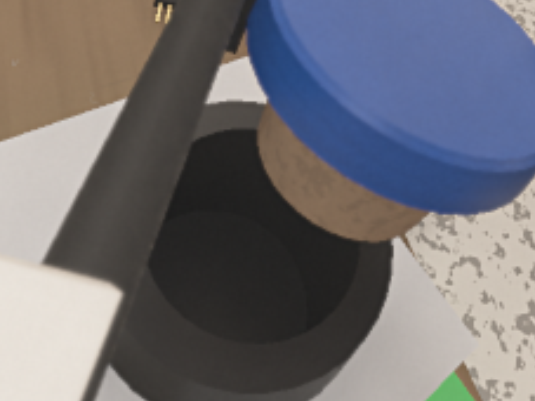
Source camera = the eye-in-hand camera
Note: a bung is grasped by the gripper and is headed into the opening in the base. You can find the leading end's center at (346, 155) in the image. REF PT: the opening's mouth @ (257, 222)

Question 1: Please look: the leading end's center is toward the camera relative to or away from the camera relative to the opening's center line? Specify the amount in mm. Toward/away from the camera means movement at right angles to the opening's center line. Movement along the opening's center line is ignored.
Away, 9.6 mm
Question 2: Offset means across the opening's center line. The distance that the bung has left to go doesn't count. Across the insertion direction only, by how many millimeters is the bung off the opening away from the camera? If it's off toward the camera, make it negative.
+9.6 mm
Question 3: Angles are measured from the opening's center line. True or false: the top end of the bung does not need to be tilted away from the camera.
True
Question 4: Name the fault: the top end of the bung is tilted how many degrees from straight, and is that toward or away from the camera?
8 degrees away from the camera
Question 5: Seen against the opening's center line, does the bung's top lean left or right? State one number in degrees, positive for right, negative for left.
+1
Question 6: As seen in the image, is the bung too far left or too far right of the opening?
Too far right
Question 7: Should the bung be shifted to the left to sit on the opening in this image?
Yes
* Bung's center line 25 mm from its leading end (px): (422, 34)
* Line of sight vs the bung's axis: 49 deg
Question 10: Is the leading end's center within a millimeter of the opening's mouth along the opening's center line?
No
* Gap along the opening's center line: 11.5 mm
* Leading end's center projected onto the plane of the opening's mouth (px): (320, 197)
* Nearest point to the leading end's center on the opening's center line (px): (280, 178)
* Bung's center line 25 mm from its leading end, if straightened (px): (412, 46)
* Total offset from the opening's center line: 11.7 mm
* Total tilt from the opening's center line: 8 deg
